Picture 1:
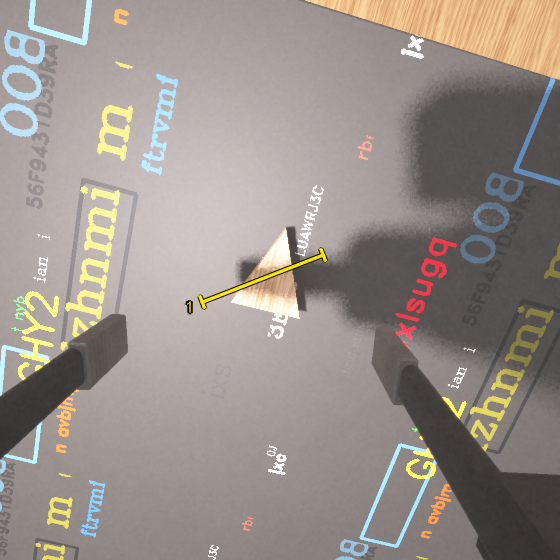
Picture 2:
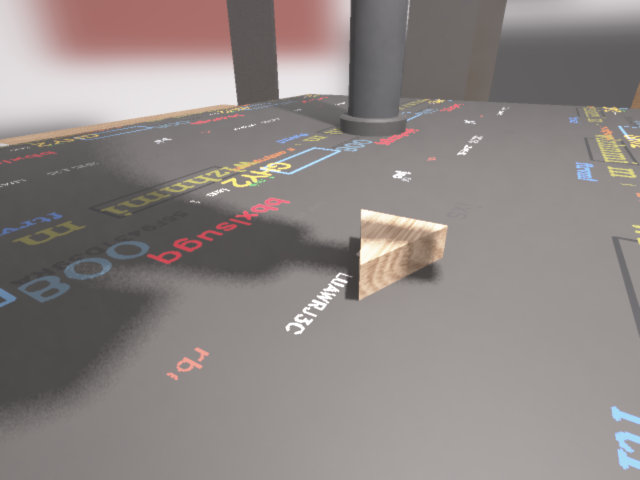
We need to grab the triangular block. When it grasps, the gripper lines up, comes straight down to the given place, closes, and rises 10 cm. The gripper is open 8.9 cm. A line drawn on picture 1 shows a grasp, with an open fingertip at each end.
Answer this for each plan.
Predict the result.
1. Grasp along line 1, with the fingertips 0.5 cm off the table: It's held firmly, and lifts cleanly.
